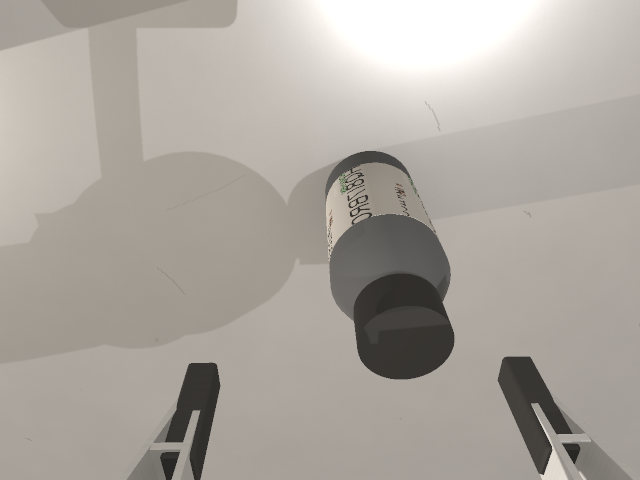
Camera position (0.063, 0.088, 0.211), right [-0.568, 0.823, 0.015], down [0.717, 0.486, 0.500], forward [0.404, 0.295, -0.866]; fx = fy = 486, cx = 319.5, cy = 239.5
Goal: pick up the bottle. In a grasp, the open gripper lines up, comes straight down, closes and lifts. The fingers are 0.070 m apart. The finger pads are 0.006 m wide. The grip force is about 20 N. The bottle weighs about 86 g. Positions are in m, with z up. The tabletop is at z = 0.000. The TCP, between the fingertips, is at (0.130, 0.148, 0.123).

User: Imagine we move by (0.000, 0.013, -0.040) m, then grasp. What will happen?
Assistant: It's held firmly, and lifts cleanly.
